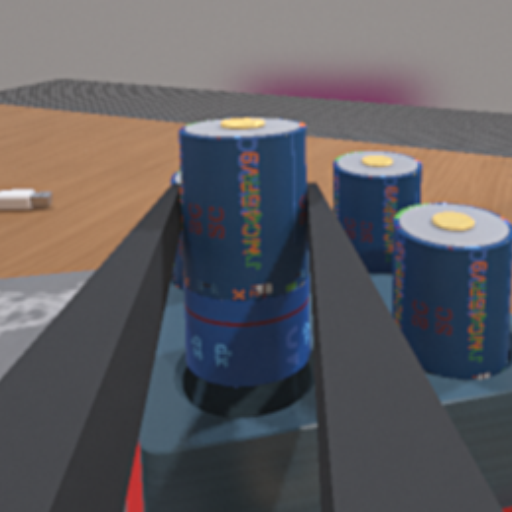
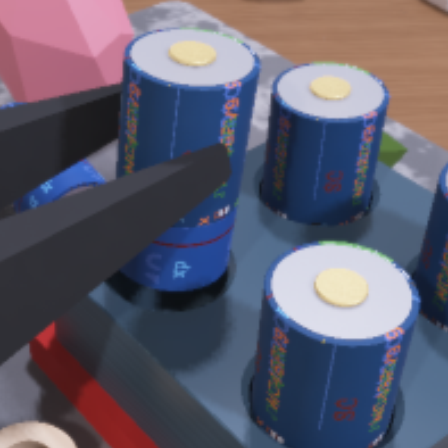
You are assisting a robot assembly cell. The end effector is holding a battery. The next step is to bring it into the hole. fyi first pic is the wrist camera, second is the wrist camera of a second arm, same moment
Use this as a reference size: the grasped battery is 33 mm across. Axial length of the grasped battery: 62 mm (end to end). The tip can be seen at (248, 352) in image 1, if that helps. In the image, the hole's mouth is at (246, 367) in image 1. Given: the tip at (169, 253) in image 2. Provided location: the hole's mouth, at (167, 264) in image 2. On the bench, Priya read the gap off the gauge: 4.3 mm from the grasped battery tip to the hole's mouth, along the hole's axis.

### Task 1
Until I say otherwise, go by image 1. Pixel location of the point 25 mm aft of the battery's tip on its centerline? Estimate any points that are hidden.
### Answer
(246, 261)

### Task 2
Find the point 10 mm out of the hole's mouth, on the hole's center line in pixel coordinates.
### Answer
(246, 333)

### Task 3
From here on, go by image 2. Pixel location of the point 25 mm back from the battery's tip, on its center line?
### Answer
(177, 179)

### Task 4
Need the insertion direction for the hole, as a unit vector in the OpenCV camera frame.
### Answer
[0.04, 0.77, 0.63]

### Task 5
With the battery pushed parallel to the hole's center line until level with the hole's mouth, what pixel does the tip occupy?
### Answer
(168, 264)

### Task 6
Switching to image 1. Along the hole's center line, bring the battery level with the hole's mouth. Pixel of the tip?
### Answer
(248, 367)

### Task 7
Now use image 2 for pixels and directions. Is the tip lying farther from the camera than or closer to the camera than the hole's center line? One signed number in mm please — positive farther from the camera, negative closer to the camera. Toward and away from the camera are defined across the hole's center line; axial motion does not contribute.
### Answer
0

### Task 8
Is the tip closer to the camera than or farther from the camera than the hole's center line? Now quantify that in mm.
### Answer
0 mm

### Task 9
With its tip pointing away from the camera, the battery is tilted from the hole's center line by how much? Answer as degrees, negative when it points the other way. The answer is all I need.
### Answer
-2.9

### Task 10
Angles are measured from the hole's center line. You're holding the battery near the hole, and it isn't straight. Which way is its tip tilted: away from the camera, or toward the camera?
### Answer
toward

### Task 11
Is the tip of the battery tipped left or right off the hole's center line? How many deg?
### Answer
4.2° left

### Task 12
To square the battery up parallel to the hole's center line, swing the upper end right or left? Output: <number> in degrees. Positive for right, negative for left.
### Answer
-4.2
